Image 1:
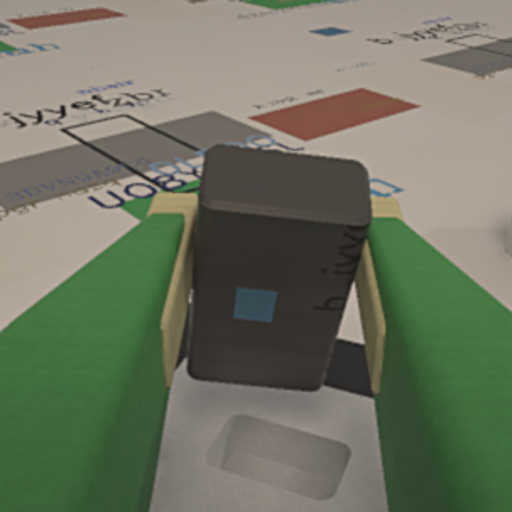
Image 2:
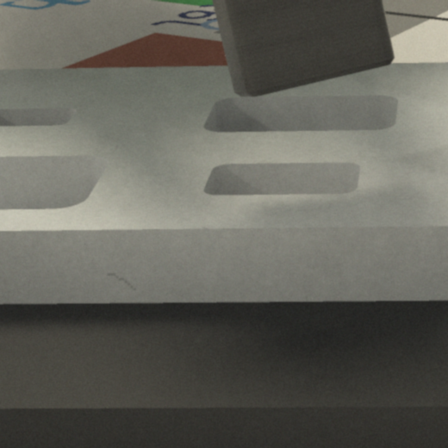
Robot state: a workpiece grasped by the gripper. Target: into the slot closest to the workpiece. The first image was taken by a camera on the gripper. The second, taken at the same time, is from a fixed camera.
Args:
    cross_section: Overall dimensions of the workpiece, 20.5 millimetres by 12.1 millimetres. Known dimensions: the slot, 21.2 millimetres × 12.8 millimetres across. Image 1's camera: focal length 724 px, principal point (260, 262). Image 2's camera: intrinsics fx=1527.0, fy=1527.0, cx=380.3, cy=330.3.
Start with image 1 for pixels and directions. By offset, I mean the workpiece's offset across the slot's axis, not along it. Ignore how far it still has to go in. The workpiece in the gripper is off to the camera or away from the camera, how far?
Away from the camera, 5 mm.
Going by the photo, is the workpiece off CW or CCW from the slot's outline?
It's off 21° CCW.
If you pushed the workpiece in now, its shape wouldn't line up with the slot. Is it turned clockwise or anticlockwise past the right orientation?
It's turned anticlockwise past it.
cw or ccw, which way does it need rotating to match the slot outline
cw
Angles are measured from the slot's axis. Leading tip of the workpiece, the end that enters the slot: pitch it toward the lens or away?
Toward the lens
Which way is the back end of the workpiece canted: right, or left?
It's canted right.
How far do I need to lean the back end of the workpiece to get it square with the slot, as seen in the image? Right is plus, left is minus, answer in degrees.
-6°
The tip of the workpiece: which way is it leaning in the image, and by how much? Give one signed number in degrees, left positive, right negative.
6°
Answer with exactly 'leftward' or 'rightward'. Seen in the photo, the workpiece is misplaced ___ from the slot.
leftward
